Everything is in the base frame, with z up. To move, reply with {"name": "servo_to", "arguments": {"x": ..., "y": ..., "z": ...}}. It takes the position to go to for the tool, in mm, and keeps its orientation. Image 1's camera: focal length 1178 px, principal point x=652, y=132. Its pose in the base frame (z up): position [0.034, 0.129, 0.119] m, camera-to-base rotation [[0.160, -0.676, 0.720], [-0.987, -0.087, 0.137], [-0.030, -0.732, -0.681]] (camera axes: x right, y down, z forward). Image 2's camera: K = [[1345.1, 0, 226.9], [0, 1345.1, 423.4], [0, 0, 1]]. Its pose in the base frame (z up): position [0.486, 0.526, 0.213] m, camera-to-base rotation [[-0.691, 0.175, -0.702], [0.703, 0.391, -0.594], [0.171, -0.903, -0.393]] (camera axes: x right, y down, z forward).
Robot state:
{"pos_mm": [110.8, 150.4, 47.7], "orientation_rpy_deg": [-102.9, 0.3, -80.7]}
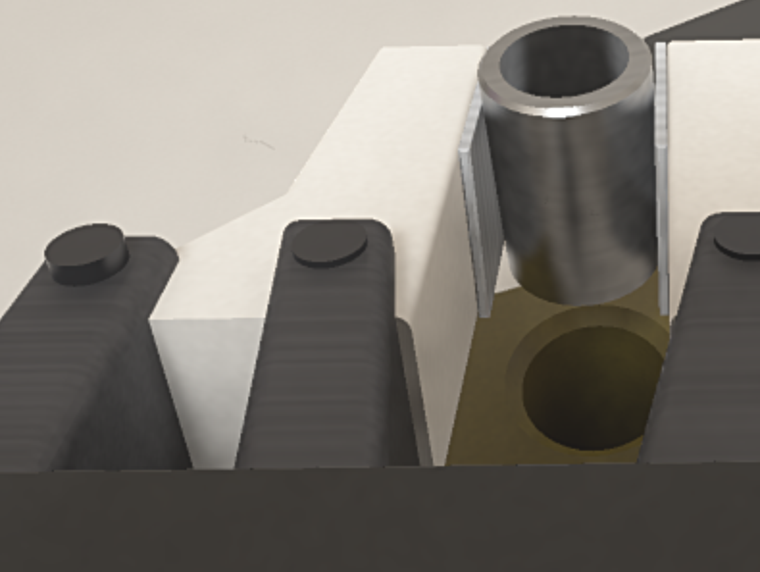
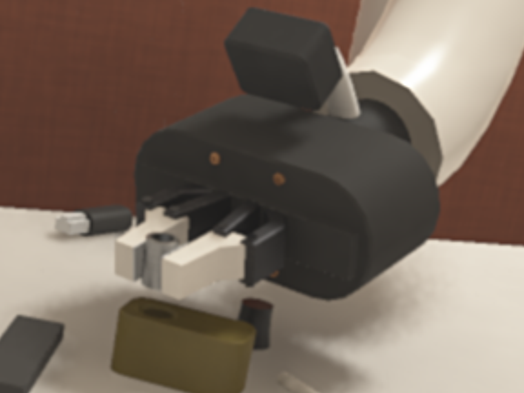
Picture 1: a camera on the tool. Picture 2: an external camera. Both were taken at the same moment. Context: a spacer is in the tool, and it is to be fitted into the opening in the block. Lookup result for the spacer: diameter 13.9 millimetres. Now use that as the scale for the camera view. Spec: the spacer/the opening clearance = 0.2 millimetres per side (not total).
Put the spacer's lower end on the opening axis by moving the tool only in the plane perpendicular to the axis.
{"name": "servo_to", "arguments": {"x": 106.7, "y": 149.5, "z": 47.7}}

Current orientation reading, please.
[-102.9, 0.3, -80.7]
